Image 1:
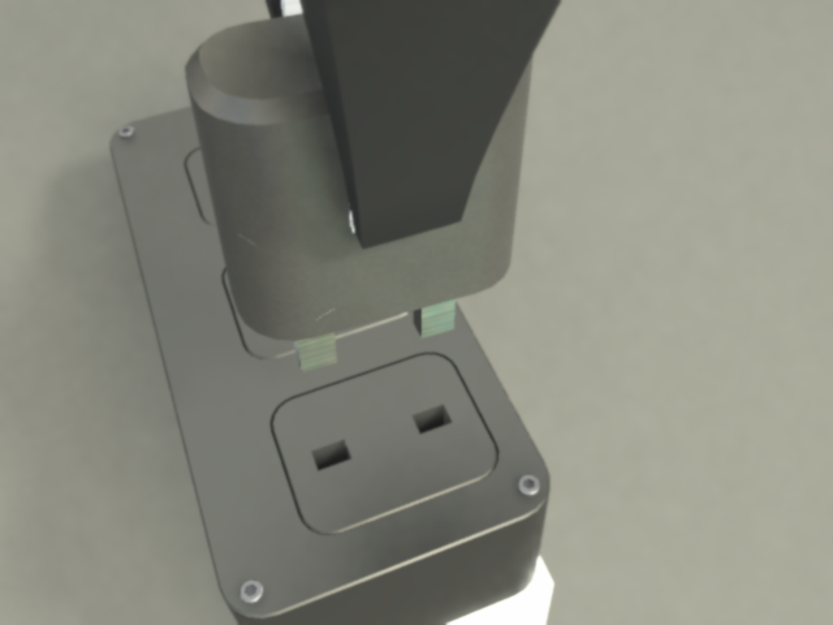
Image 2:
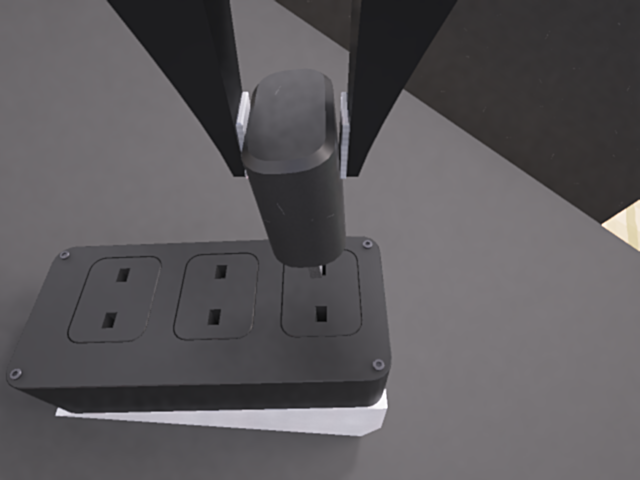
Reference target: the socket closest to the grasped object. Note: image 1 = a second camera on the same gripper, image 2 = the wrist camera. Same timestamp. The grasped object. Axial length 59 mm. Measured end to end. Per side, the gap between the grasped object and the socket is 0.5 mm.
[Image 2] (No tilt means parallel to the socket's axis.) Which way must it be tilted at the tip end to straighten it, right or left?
left

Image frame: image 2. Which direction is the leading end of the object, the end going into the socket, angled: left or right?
right

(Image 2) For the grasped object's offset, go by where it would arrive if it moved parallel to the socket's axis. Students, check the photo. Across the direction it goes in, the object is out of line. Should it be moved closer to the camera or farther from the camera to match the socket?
Closer

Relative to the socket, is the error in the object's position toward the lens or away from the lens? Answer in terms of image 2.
Away from the lens

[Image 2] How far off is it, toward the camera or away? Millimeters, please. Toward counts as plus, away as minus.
-1.3 mm

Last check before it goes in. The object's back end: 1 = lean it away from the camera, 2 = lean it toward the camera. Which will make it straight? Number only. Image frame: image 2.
2

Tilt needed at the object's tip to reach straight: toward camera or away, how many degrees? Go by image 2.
Away, 4.7°
